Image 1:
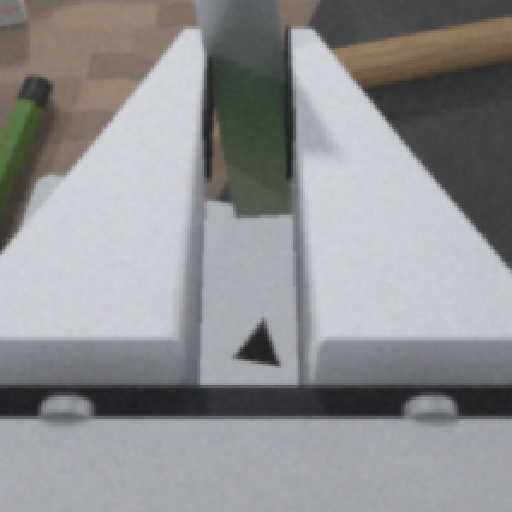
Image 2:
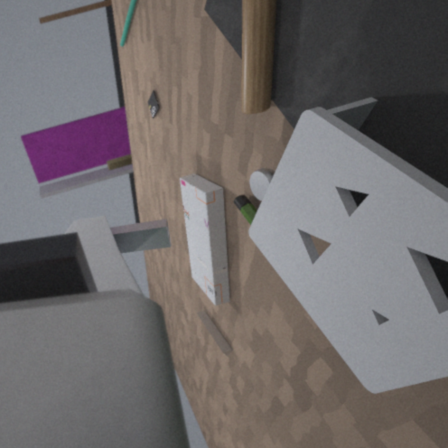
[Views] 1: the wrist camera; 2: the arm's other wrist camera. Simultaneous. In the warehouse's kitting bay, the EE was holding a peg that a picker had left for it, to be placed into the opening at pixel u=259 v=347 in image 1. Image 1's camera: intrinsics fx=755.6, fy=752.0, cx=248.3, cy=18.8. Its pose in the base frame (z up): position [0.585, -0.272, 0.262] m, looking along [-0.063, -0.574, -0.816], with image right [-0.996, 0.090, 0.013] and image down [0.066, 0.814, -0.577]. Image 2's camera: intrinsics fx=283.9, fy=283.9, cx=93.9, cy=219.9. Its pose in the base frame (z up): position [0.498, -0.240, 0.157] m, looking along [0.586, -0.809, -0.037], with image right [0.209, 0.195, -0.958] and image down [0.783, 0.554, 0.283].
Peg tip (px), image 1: [268, 202]
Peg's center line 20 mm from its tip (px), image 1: [256, 126]
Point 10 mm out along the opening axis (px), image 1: [260, 338]
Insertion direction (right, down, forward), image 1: [-0.01, 0.58, 0.82]
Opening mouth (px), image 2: [350, 199]
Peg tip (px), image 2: [168, 230]
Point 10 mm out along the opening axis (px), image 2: [326, 206]
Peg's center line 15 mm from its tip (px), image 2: [132, 235]
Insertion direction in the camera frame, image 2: [0.96, -0.28, 0.04]
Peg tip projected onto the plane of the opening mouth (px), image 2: [326, 183]
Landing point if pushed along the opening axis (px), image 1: [259, 301]
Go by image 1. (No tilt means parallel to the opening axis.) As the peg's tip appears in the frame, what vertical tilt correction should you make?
Tip tilted up
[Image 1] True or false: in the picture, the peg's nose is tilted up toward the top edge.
False
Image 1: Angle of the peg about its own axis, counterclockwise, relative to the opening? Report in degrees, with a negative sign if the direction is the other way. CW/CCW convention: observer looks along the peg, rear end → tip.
10
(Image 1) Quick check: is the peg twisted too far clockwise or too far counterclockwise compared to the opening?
counterclockwise
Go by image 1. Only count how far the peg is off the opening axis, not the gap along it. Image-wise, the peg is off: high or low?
High
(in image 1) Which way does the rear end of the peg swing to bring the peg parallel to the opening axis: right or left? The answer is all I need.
Right
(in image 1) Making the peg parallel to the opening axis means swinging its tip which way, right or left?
Left
